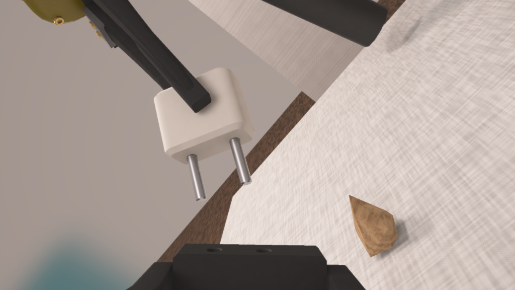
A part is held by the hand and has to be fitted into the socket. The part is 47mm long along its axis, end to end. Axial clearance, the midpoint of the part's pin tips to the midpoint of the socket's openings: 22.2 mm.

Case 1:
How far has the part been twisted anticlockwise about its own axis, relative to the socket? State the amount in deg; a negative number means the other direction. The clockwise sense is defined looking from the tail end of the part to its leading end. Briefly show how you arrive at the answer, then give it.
Across its leading end, its midline runs from [197, 201] to [252, 181]
Matched to the socket, that would run from [194, 200] to [253, 183]
So it's rolled about 14° clockwise
So: -14
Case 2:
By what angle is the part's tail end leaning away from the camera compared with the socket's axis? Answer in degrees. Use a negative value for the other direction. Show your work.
If it were straight, the part would be seen about 84° from end-on
It's seen about 105° from end-on
Its tail end leans 105 - 84 = 21° further from the camera, so its leading end points nearer to the camera
So: 21
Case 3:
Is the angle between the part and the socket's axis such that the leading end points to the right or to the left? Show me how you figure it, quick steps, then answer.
Leading end at [224, 192]
30 mm back along its center line: [206, 123]
If it were straight, that would be at [225, 113]
The difference has a component of 20.4 px to the left
At about 2.52 px/mm, that's 20.4 / 2.52 = 8.1 mm
Its tail end leans asin(8.1 / 30) = 16° that way, so its leading end points to the right
So: right
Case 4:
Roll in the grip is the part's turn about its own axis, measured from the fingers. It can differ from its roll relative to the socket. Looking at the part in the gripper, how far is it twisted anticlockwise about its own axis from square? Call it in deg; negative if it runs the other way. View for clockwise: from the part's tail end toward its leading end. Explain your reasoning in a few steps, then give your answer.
Across its leading end, its midline runs from [197, 201] to [252, 181]
Square in the fingers, that would run from [194, 200] to [253, 183]
So it's rolled about 14° clockwise
So: -14
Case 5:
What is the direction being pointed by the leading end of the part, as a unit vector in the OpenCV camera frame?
[0.28, 0.89, -0.35]
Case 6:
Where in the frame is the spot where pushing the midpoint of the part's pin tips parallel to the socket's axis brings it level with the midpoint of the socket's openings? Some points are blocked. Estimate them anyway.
[223, 250]
